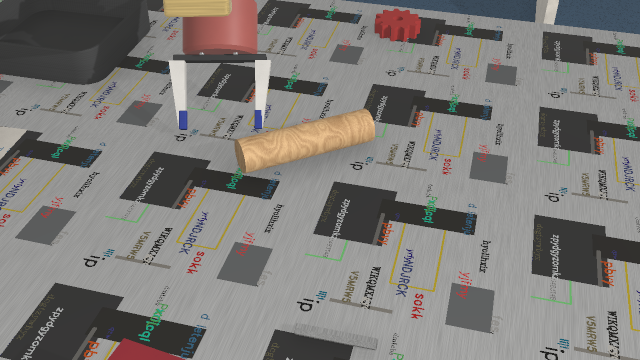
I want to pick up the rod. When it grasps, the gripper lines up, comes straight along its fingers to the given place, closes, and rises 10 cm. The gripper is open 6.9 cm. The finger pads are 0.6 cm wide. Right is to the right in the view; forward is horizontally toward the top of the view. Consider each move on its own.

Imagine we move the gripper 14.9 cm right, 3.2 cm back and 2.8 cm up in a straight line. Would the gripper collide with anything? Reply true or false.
true

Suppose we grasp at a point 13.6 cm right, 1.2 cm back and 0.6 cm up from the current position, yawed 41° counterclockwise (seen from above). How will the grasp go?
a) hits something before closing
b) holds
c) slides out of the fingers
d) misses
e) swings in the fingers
a

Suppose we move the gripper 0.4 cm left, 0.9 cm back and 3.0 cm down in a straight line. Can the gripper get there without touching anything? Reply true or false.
false

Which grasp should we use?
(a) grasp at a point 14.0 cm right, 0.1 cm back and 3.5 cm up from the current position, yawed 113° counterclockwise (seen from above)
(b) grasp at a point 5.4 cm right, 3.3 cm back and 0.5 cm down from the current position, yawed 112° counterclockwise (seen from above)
(b)

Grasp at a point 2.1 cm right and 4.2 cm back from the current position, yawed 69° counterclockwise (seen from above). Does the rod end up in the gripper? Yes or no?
No

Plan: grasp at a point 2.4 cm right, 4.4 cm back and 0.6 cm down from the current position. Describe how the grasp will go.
A finger hits the rod on the way in.

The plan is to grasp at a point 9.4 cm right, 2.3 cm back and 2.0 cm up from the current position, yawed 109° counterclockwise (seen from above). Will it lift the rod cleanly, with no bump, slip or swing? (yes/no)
no

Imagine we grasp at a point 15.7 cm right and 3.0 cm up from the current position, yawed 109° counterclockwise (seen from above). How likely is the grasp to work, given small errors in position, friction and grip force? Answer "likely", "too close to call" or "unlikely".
unlikely

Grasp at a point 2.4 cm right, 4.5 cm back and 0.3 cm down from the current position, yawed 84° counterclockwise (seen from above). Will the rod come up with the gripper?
No.

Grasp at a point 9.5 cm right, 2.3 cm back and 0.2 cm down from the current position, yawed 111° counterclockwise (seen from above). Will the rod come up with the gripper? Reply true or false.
true

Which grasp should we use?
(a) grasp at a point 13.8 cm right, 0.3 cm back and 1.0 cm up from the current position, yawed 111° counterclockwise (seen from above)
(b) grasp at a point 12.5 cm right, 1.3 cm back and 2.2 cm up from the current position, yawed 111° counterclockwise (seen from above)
(a)
